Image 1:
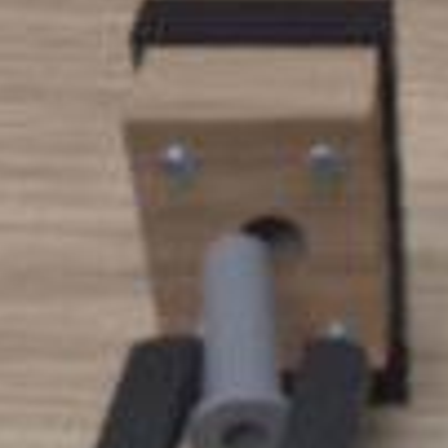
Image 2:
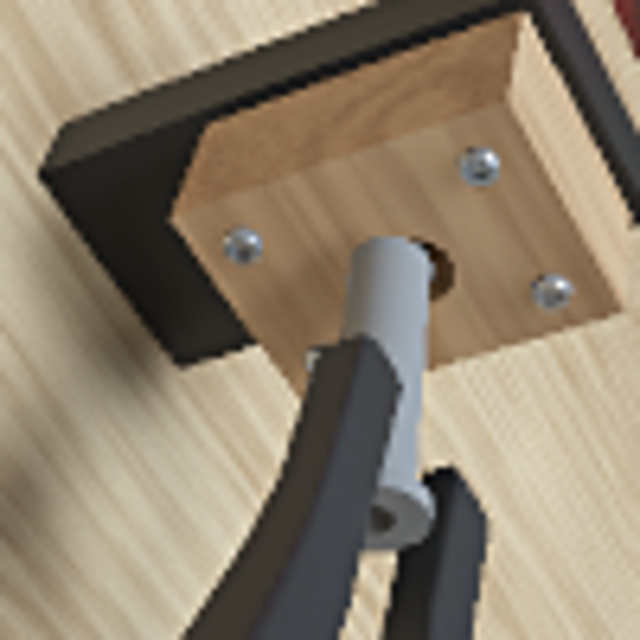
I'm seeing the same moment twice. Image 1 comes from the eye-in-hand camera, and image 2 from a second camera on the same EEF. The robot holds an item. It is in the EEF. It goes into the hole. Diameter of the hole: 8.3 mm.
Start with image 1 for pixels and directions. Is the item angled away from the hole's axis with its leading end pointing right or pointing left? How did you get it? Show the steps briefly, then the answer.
Leading end at (235, 262)
20 mm back along its center line: (241, 376)
If it were straight, that would be at (211, 379)
The difference has a component of 28.9 px right
At about 9.81 px/mm, that's 28.9 / 9.81 = 2.9 mm
Its rear end leans asin(2.9 / 20) = 8° that way, so its leading end points left
Final answer: Left
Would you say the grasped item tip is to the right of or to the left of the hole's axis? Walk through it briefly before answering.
Leading end at (235, 262), hole at (272, 243)
Gap along the axis ≈ 3.3 mm
Pushed straight in, it lands at (239, 245)
Its miss has a component of 32.0 px left
Scale that way ≈ 8.71 px/mm
Offset = 32.0 / 8.71 = 3.7 mm
Final answer: Left
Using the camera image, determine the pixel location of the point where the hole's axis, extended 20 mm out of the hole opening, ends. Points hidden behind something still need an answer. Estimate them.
(252, 357)
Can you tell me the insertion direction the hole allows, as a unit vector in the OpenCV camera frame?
[-0.06, -0.58, 0.81]
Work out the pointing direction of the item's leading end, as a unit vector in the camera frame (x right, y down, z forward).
[-0.21, -0.57, 0.79]
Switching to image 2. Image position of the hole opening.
(413, 271)
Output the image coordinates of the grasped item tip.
(389, 265)
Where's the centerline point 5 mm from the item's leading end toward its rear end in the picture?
(386, 304)
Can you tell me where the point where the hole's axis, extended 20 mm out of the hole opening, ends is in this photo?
(384, 414)
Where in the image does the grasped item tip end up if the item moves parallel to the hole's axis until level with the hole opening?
(394, 243)
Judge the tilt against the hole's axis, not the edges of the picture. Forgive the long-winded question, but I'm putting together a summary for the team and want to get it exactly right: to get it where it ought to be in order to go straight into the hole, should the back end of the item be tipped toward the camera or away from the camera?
Toward
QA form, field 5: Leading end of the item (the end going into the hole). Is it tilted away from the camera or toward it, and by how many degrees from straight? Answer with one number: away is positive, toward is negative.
-7°
